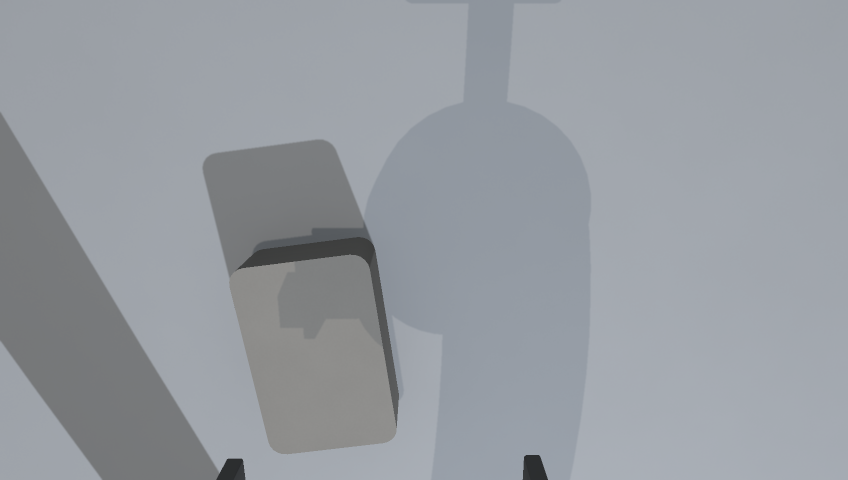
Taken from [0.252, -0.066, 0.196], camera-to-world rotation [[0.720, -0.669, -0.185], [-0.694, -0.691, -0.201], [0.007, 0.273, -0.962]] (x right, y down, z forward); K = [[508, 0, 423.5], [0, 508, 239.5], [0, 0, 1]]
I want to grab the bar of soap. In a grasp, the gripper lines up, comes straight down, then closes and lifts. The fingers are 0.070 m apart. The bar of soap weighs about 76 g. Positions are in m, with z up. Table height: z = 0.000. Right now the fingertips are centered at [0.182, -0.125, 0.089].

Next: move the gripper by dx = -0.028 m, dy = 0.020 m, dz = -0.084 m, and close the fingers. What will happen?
It's held firmly, and lifts cleanly.

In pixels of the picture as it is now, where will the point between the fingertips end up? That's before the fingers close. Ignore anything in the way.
[315, 338]

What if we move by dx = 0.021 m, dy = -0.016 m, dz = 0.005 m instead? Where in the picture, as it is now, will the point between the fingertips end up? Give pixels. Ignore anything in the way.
[492, 474]

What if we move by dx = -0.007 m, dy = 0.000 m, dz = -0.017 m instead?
[370, 443]

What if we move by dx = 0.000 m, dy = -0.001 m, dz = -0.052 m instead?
[396, 367]

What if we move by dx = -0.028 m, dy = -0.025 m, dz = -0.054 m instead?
[387, 453]

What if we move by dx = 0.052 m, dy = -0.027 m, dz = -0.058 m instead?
[552, 314]

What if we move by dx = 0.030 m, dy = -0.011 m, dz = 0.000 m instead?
[501, 428]
